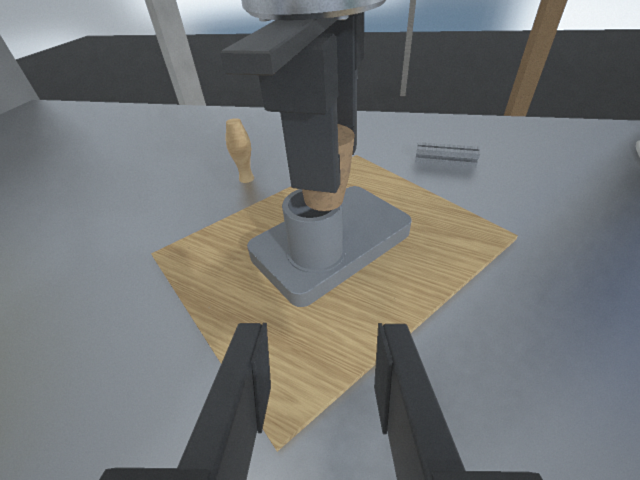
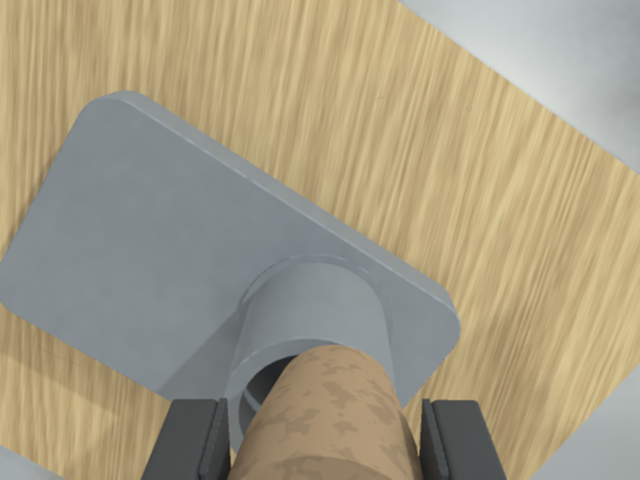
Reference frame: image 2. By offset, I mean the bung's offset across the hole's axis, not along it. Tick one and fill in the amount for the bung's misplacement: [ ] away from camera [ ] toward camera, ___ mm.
Toward camera, 9.6 mm
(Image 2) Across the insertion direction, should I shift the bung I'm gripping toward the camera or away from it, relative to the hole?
I should shift it away from the camera.
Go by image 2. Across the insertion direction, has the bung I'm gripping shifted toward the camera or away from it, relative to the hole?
It has shifted toward the camera.
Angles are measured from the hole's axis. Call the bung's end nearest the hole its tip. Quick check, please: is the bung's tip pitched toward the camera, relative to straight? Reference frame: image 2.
No
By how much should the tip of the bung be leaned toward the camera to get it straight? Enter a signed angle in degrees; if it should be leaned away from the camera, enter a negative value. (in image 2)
2°
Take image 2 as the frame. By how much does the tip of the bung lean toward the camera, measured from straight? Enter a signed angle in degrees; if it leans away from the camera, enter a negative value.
-2°
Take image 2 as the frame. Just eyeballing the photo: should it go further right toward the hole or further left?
It should go further left.
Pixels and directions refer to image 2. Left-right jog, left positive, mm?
4.9 mm
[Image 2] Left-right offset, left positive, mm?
-4.9 mm
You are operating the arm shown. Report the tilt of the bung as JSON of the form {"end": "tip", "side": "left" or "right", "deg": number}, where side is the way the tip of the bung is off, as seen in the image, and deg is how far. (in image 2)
{"end": "tip", "side": "right", "deg": 3}
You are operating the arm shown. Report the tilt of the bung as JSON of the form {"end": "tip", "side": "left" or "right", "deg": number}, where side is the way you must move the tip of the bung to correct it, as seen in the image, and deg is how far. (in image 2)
{"end": "tip", "side": "left", "deg": 3}
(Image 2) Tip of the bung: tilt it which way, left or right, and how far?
3° to the left
